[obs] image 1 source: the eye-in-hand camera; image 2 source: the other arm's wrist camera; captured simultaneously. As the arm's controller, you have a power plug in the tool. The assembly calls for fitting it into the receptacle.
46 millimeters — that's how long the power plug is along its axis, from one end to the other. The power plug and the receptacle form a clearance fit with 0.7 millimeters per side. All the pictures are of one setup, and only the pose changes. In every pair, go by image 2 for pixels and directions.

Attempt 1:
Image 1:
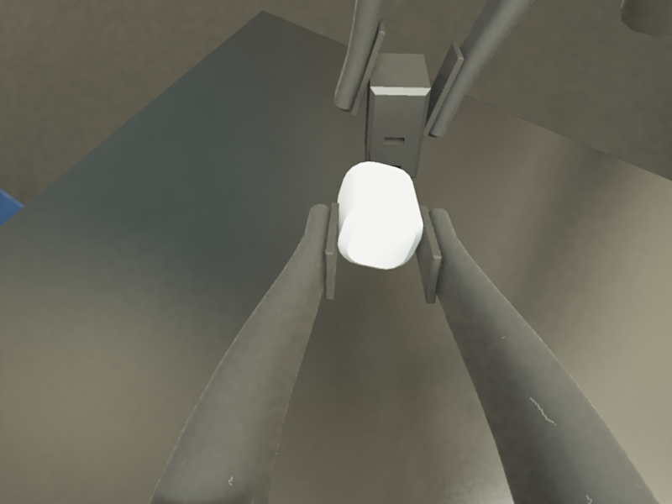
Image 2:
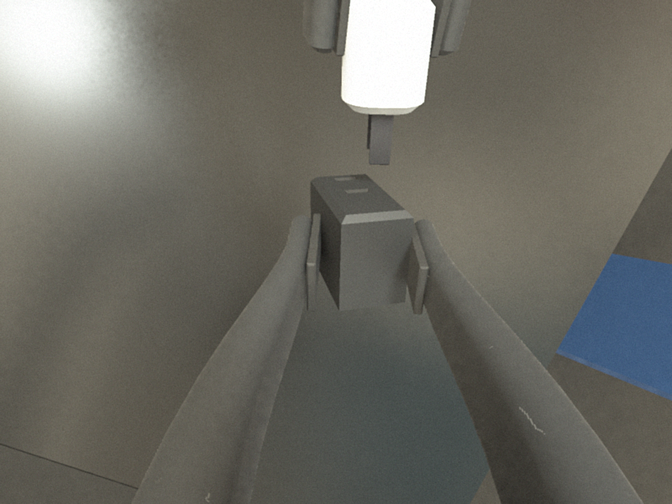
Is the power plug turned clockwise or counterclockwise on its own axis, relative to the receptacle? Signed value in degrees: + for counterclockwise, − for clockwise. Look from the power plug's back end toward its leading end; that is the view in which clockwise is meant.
-15
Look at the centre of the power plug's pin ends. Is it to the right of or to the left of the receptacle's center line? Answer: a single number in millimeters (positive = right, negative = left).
7.8
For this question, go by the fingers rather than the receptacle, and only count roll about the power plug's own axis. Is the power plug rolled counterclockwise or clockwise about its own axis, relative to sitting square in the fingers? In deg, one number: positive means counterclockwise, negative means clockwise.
-15

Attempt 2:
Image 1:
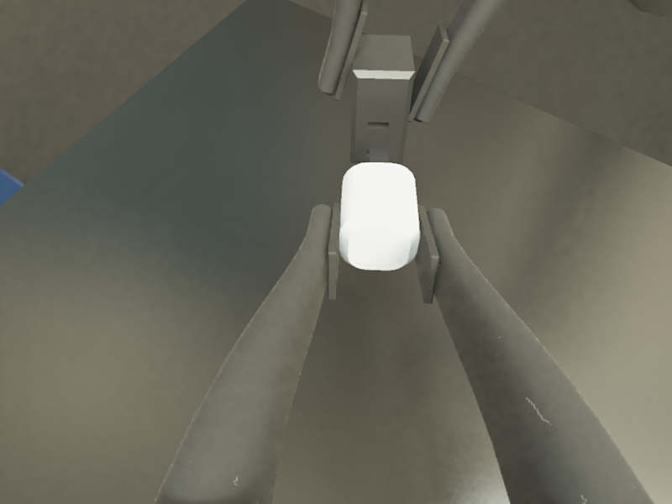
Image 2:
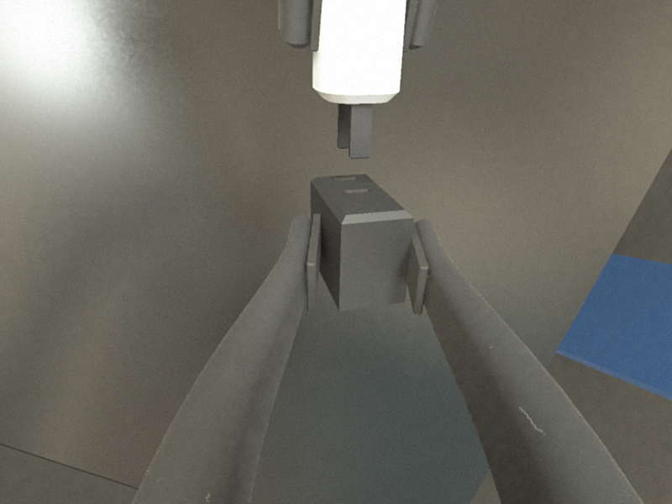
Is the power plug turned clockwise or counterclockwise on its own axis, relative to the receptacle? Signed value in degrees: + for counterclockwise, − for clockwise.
0
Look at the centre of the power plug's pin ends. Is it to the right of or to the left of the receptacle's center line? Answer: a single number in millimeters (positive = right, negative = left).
0.0
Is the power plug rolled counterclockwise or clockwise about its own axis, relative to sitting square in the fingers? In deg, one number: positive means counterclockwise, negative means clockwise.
0

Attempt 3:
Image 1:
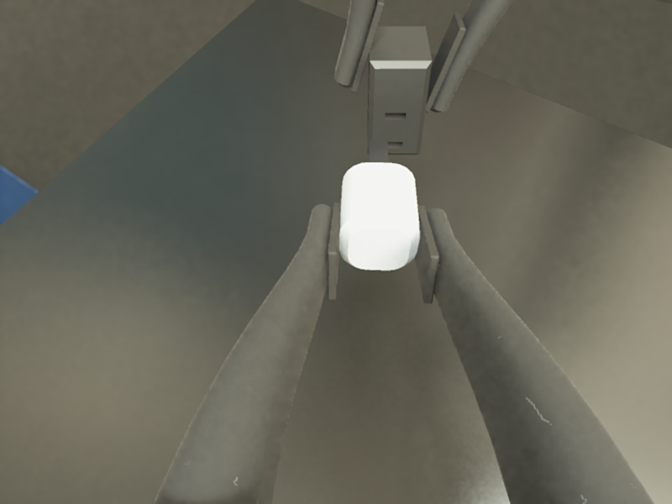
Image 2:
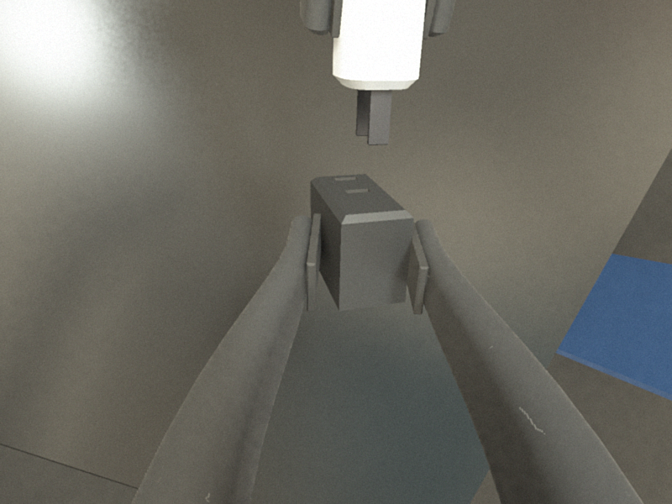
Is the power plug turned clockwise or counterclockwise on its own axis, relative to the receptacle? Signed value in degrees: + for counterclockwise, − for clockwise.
-2
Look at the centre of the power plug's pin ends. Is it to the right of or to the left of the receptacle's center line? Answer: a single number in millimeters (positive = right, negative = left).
5.6
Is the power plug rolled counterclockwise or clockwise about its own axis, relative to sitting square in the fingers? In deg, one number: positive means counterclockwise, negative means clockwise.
0
